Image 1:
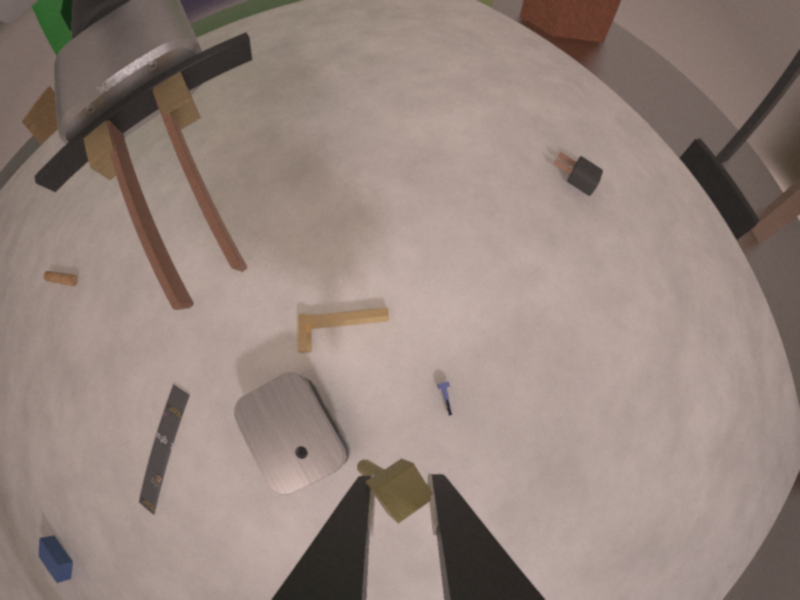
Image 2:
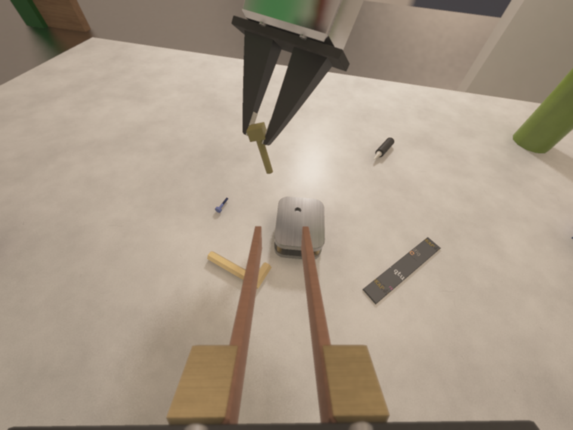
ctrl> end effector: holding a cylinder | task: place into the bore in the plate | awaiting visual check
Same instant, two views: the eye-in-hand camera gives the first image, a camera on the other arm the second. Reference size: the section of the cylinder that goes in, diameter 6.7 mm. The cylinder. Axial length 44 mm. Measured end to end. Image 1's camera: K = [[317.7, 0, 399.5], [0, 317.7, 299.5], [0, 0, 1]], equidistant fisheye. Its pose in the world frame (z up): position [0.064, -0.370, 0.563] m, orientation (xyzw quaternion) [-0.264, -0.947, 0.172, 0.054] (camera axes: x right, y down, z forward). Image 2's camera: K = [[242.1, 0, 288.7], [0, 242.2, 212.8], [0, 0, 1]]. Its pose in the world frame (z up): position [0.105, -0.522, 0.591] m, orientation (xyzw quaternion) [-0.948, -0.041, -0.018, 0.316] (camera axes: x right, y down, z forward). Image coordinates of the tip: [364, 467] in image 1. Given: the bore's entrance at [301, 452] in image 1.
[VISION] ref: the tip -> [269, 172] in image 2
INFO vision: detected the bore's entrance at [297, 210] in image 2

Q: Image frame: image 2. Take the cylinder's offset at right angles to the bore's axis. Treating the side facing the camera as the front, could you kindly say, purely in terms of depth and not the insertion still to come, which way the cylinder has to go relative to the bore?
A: Toward the front
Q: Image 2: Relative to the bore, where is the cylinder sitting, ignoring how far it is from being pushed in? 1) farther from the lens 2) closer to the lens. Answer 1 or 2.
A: 1
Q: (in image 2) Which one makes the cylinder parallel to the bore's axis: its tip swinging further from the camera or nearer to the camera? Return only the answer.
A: further
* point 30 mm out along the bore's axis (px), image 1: [280, 459]
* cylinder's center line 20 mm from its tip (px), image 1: [379, 477]
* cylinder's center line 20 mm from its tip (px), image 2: [263, 152]
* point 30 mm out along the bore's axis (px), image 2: [300, 189]
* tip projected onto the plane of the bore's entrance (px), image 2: [269, 193]
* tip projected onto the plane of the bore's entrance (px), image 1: [370, 457]
